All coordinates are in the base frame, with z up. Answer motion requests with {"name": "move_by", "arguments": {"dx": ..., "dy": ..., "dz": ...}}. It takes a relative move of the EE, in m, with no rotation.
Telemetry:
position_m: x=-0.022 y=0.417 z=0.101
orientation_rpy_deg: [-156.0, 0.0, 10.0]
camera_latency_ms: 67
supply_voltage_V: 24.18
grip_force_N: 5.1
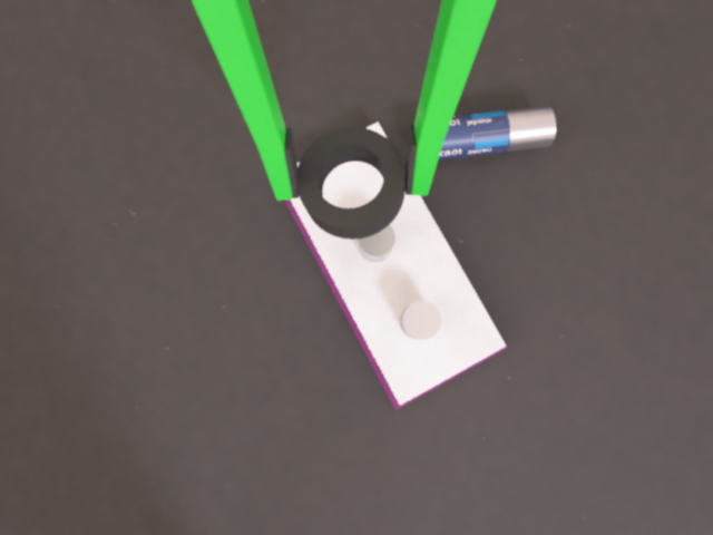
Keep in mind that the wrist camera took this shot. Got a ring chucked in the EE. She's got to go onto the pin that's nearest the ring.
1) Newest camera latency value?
67 ms
